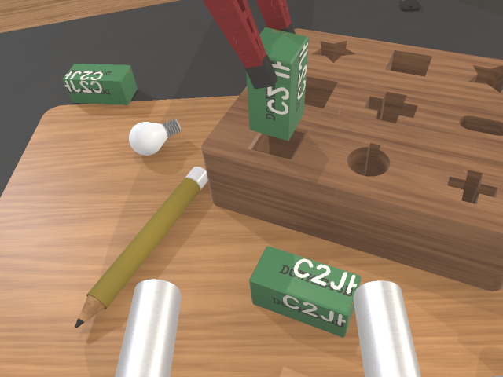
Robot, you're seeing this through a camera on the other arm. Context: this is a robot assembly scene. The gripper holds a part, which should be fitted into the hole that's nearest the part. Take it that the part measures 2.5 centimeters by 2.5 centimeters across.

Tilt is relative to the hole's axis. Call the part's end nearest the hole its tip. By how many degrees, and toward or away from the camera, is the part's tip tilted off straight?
5 degrees, away from the camera.

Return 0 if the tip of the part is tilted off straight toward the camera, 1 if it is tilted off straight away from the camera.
1

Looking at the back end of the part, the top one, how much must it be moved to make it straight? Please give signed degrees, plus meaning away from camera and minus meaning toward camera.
+5°

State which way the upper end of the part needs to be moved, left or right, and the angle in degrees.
Left, 2 degrees

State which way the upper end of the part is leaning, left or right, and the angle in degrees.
Right, 2 degrees
